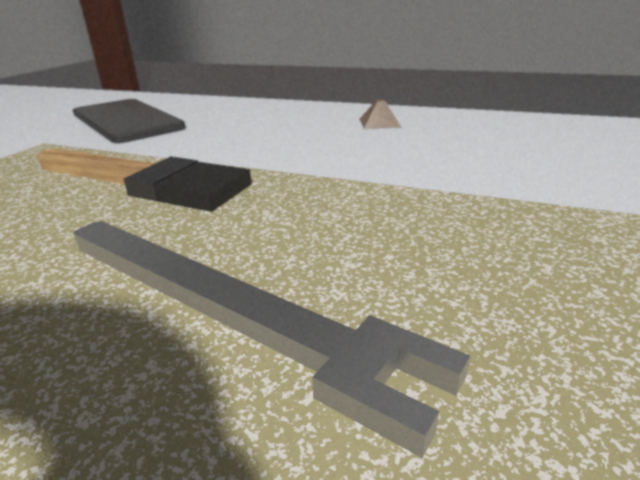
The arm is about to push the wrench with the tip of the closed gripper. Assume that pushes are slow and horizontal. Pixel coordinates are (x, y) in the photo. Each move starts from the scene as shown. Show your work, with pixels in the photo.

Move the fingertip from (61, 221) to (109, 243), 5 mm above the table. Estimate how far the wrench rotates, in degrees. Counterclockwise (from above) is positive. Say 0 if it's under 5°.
Center of mass: (235, 303)
The line of the push goes through the center of mass.
That leaves almost no lever to turn it.
Answer: 0

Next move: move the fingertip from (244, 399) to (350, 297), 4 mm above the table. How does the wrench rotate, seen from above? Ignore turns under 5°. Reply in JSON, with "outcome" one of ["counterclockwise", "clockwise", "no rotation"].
Center of mass: (235, 303)
Looking along the push, its line passes 39 mm right of the center of mass.
Pushing on the right turns it counterclockwise.
Answer: {"outcome": "counterclockwise"}

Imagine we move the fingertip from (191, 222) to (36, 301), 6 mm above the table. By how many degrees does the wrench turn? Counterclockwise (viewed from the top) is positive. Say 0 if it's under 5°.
Center of mass: (235, 303)
Looking along the push, its line passes 74 mm right of the center of mass.
Pushing on the right turns it counterclockwise.
Answer: 28
